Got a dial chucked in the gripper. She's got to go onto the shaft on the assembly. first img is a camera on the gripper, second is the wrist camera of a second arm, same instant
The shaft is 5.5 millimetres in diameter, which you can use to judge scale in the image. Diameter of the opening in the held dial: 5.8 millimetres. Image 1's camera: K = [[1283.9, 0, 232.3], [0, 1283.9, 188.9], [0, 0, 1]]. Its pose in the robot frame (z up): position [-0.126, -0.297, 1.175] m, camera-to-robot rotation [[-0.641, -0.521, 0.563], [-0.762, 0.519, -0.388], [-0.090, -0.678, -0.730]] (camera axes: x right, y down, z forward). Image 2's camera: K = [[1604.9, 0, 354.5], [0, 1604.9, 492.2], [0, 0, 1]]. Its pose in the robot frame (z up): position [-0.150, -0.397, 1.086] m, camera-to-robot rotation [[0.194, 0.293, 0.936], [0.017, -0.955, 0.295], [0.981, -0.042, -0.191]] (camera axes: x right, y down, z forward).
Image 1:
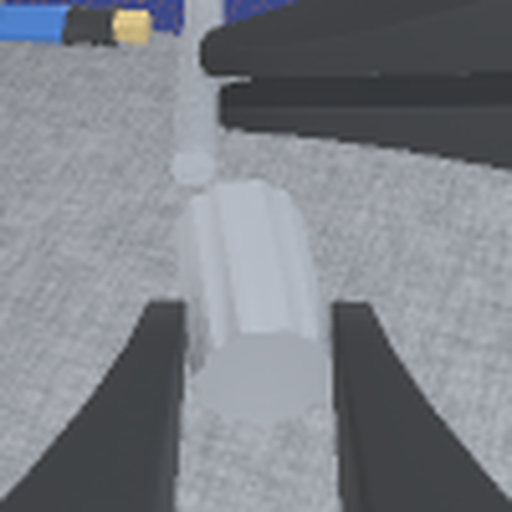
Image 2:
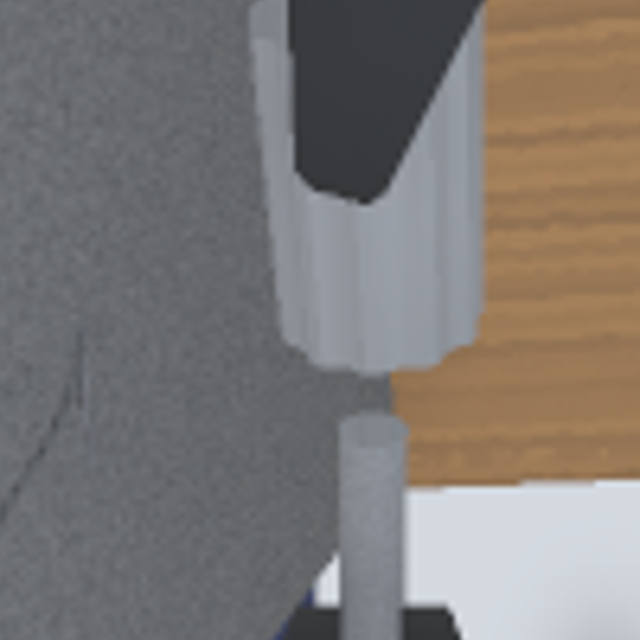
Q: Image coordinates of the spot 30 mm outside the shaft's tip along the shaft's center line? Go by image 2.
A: (374, 49)

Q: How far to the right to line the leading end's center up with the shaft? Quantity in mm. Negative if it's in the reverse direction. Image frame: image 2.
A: -0.5

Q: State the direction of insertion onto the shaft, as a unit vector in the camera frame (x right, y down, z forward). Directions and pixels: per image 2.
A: [0.00, 0.84, 0.54]

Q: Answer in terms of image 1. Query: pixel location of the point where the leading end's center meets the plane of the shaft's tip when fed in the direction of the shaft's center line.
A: (240, 157)

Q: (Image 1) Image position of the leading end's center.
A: (238, 227)

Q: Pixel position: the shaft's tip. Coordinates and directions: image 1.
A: (192, 168)

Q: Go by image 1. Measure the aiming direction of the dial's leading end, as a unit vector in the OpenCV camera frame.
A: [-0.11, -0.65, 0.75]

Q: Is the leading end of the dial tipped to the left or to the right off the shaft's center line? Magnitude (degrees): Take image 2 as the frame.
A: right, 3°

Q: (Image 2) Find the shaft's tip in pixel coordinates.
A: (373, 429)

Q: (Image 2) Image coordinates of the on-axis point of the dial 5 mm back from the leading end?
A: (377, 254)

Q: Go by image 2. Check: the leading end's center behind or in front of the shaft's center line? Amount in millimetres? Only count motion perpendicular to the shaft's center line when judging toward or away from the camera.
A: in front, 6.0 mm

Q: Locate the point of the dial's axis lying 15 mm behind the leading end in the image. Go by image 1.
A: (255, 324)

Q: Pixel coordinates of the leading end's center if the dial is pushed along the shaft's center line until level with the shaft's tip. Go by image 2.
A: (379, 470)

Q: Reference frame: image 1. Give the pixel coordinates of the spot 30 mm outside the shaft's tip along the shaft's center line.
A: (180, 348)

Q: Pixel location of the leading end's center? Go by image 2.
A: (380, 315)

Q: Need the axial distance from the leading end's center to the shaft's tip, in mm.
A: 12.9 mm

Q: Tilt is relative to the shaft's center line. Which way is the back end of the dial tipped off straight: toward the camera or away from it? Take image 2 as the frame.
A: The back end is tipped toward the camera.

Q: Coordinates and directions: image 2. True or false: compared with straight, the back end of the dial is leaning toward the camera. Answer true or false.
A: true

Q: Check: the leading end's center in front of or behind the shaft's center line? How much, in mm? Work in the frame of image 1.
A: in front, 2.0 mm

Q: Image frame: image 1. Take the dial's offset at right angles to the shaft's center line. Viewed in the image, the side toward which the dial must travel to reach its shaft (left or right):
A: Left
